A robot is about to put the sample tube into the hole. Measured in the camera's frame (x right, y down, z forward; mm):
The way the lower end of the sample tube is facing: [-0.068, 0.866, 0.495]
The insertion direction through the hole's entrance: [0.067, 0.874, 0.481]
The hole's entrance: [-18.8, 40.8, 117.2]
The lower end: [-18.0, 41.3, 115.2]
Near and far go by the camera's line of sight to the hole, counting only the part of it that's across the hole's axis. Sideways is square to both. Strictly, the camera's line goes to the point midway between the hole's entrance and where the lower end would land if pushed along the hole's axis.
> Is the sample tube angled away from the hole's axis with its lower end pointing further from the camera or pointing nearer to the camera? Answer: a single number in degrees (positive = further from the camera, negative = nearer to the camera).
+3

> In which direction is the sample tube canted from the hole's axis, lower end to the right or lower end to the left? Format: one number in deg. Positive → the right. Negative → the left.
-7

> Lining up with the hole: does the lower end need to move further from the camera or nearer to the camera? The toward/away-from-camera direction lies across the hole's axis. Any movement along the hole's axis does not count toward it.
Further
